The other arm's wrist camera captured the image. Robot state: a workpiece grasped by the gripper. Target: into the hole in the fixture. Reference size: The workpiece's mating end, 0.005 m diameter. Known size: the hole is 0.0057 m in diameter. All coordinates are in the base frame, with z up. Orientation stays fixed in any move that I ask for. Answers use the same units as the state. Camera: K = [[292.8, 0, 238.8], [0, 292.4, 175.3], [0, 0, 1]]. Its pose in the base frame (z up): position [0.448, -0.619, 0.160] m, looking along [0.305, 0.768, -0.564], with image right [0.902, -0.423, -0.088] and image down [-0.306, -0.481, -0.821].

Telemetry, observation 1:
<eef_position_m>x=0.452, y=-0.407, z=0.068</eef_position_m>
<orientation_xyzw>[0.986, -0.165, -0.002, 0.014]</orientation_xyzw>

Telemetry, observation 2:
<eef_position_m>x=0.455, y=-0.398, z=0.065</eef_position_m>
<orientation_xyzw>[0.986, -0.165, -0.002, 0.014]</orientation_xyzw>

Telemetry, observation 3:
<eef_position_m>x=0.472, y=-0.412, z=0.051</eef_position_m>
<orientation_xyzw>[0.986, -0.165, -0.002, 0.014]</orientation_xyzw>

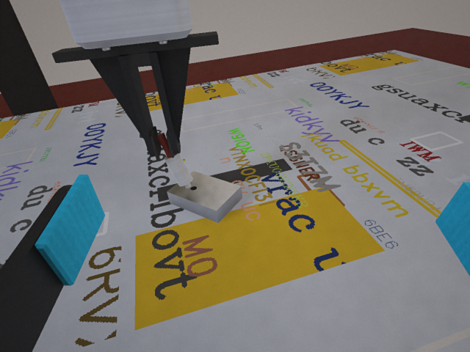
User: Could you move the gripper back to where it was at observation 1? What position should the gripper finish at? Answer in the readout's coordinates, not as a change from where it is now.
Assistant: x=0.452, y=-0.407, z=0.068
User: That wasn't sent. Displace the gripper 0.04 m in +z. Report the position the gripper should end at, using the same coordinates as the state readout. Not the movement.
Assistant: x=0.472, y=-0.412, z=0.091
